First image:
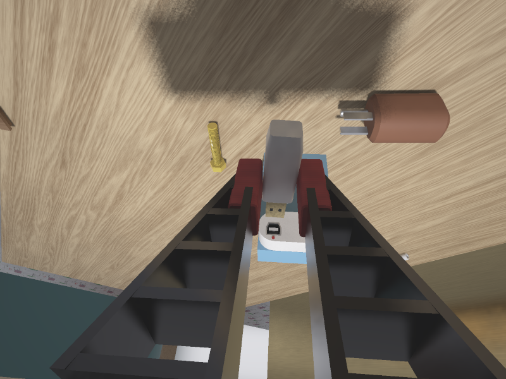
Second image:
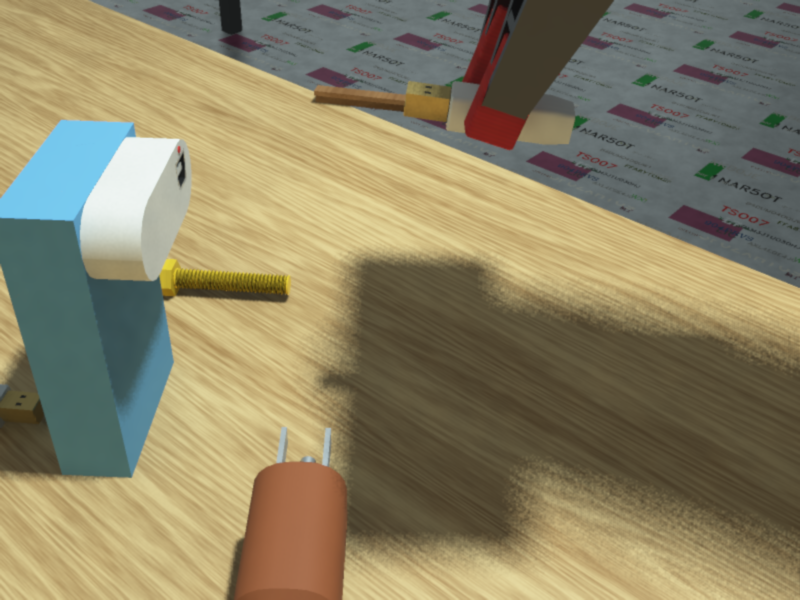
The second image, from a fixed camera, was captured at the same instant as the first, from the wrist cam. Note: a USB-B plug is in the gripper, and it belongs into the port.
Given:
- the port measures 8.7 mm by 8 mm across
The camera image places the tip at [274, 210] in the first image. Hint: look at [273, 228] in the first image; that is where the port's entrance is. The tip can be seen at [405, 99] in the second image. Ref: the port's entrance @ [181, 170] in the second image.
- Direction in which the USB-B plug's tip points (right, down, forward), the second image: [-0.99, -0.14, 0.01]
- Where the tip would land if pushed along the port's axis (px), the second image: [170, 90]
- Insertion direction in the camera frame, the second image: [-1.00, -0.04, 0.02]
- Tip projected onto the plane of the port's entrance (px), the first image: [271, 263]
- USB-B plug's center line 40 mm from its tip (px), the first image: [284, 141]
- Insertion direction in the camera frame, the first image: [0.03, 0.58, 0.82]
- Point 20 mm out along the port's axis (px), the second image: [250, 173]
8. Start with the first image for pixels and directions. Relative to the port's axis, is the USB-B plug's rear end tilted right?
Yes
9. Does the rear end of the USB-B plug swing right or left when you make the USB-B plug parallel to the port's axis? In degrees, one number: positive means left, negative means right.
3
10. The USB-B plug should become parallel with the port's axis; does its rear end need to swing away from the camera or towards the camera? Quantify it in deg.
Towards, 5°
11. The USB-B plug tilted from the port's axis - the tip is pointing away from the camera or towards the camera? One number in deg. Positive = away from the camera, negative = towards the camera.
-5
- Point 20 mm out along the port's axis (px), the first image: [274, 213]
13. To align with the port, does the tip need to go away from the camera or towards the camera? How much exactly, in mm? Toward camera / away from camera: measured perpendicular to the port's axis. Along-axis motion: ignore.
Away, 24.5 mm
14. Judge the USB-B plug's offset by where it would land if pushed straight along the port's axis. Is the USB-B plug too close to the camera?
Yes.
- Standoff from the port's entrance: 64.2 mm
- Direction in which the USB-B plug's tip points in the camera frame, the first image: [-0.03, 0.64, 0.77]
